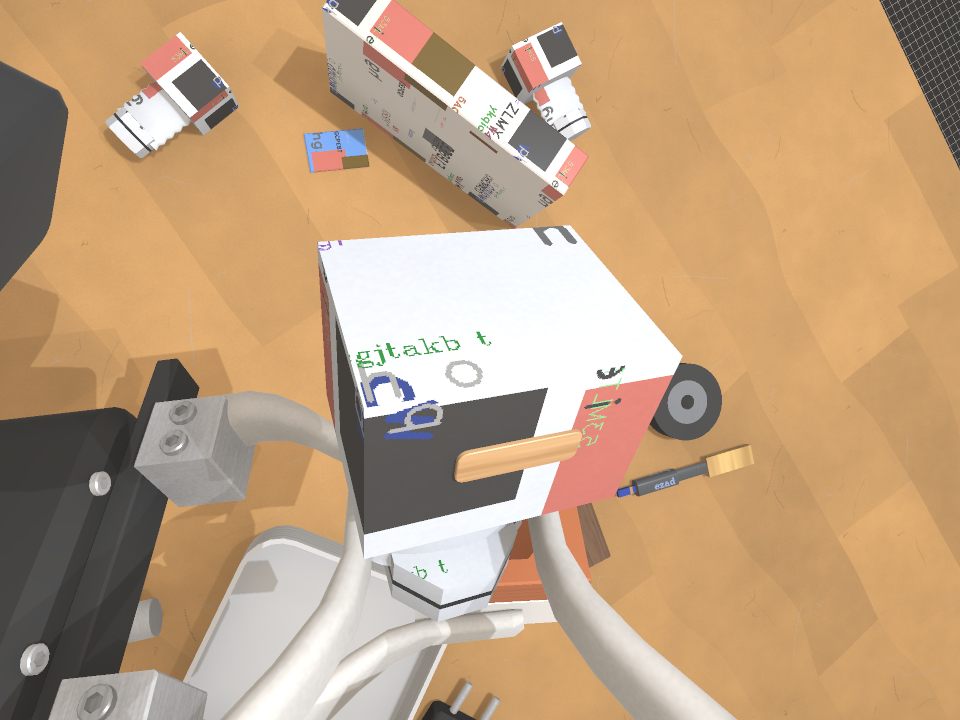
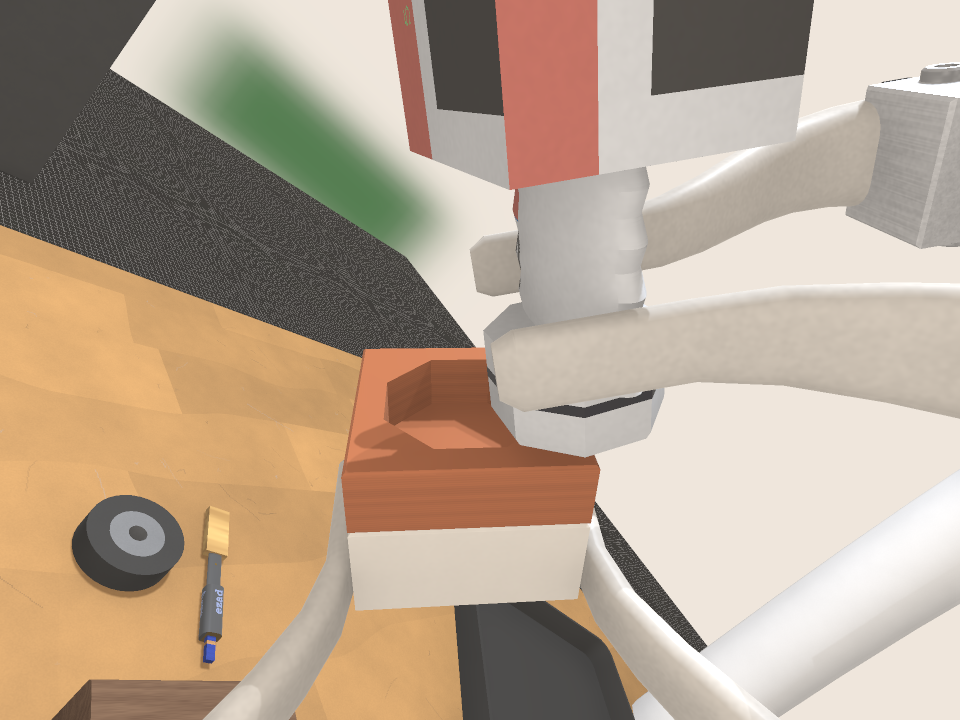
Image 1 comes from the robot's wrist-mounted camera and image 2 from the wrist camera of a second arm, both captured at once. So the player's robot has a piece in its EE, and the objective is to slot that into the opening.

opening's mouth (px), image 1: (496, 502)
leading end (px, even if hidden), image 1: (443, 561)
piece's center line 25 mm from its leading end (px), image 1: (460, 466)
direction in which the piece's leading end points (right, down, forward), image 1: [-0.13, 0.74, 0.66]
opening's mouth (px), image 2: (465, 398)
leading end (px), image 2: (576, 408)
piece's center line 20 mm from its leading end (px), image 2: (571, 245)
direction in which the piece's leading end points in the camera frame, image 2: [0.10, 0.89, 0.45]
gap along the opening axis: 5.1 mm
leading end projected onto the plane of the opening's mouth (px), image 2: (571, 443)
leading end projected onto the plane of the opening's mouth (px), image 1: (442, 573)
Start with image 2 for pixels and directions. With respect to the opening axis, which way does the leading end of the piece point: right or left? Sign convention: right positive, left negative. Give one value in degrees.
8.0
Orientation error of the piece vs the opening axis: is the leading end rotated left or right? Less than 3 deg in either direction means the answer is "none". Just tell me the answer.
right
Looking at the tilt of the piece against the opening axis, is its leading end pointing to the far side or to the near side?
near side
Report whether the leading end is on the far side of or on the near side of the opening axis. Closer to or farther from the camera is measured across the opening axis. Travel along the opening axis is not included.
near side
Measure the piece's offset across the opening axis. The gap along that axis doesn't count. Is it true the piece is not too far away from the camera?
Yes
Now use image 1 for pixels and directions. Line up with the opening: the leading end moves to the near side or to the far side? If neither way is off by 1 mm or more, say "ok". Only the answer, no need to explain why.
far side
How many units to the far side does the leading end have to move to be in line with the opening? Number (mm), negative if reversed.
14.6
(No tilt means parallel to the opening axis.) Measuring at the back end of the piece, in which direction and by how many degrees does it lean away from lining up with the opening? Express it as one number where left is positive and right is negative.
-1.8°
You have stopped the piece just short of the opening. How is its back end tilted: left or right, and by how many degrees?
Right, 1.8°
